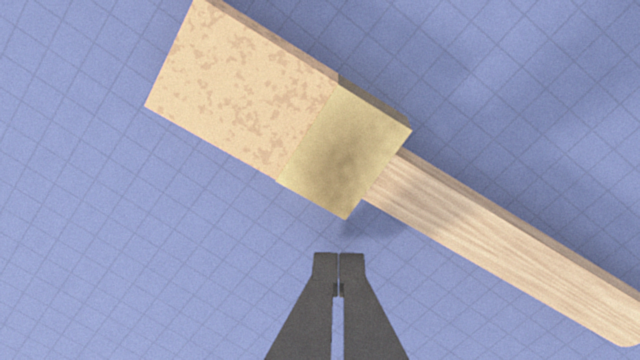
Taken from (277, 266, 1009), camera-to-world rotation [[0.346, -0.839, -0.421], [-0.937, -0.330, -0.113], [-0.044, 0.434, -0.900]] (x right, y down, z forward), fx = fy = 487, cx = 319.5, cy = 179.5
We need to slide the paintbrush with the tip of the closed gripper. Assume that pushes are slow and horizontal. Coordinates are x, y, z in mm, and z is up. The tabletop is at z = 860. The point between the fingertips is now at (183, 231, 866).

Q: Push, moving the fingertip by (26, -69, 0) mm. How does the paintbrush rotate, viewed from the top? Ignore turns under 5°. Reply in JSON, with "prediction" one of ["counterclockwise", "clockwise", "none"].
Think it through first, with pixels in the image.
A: The push goes from (338, 259) to (552, 263).
In the image, it goes mostly right.
The center of mass is at (395, 180).
The push's line passes below the center of mass.
Pushing right, below the center of mass, turns it counterclockwise.
Answer: {"prediction": "counterclockwise"}
